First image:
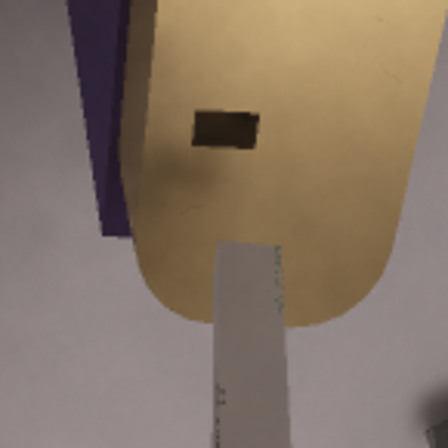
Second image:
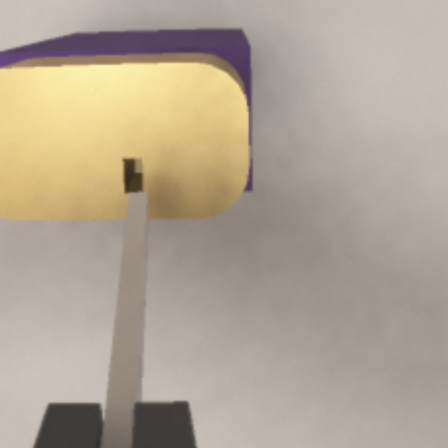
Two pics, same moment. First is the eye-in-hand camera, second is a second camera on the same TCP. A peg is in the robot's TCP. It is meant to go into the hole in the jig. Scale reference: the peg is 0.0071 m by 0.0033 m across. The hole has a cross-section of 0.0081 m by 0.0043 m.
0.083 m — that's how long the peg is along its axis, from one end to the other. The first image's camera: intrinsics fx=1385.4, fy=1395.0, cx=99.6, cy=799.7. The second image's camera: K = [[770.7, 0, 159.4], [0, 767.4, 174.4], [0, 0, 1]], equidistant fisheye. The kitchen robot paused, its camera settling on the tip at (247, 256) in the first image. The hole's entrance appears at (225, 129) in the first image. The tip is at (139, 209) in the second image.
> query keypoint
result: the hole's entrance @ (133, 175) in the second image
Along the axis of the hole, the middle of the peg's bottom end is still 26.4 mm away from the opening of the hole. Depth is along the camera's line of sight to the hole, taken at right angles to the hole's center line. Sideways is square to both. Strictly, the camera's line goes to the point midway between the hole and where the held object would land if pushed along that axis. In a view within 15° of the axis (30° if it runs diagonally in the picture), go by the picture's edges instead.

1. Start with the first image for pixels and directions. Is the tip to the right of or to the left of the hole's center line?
left
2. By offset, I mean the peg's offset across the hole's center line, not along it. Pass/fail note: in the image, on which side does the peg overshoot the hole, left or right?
Left
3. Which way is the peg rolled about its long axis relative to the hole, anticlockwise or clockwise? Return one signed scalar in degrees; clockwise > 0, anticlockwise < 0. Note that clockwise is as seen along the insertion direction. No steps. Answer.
0
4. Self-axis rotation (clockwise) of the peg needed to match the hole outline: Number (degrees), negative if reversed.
0
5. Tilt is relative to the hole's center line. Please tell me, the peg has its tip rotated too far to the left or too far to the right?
Too far to the right.
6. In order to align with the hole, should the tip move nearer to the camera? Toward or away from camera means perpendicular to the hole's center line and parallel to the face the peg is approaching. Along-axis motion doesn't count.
yes
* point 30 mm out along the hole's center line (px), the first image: (260, 232)
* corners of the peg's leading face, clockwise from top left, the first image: (218, 238), (280, 245), (275, 273), (213, 266)
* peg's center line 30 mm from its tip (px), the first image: (250, 408)
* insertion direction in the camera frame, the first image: [-0.06, -0.71, 0.70]
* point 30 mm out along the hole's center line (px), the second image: (113, 213)
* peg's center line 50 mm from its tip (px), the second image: (128, 357)
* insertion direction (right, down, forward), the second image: [0.09, -0.23, 0.97]
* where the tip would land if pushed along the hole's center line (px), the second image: (152, 176)
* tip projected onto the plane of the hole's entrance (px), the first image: (218, 165)
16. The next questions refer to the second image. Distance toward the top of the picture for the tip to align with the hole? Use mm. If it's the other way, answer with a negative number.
+0.2
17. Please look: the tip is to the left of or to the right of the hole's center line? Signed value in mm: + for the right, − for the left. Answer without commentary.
+4.3
